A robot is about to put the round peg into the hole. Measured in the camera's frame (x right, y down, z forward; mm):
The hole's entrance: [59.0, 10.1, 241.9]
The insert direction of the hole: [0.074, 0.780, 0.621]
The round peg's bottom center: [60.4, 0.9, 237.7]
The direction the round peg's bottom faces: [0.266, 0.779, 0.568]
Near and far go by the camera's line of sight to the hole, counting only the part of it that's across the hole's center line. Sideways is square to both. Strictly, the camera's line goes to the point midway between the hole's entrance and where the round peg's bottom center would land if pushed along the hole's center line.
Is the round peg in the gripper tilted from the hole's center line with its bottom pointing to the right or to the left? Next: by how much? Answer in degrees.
Right, 11 deg
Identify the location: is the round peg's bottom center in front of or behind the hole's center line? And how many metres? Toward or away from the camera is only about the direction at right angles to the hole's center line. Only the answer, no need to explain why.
Behind, 0.0029 m
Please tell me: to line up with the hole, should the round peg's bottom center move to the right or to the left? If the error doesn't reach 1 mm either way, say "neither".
Left
